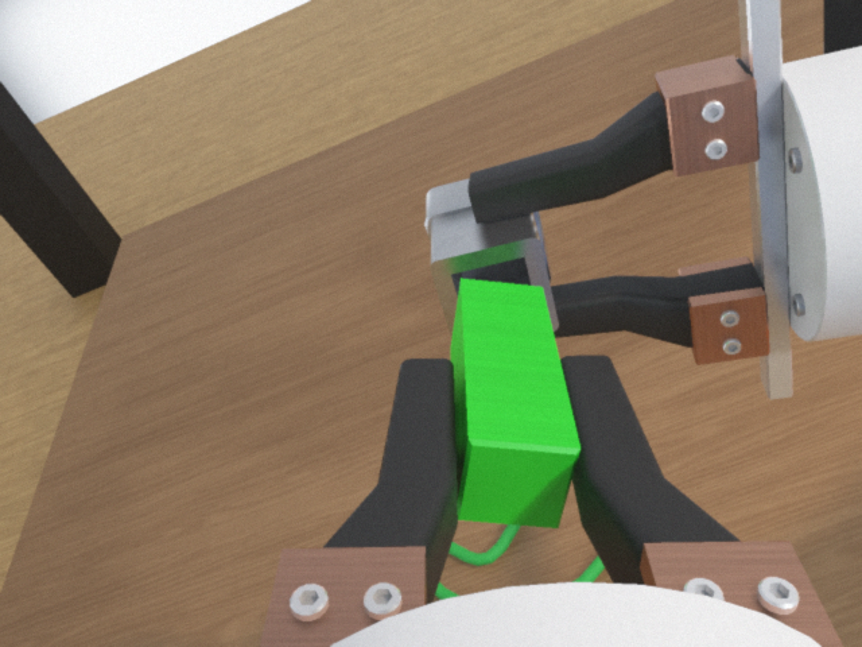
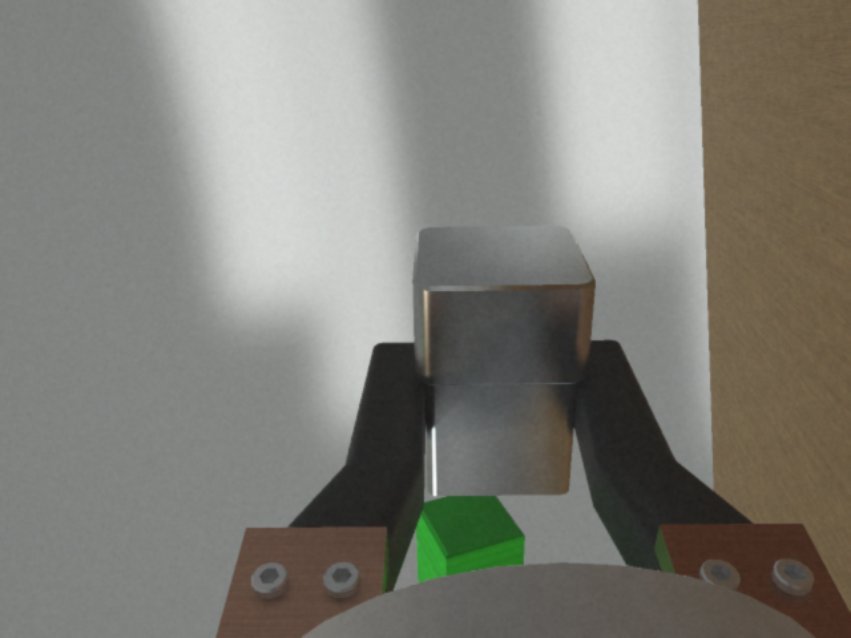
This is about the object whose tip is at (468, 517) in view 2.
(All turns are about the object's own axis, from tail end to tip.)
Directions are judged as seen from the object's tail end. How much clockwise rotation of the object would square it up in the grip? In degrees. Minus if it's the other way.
-8
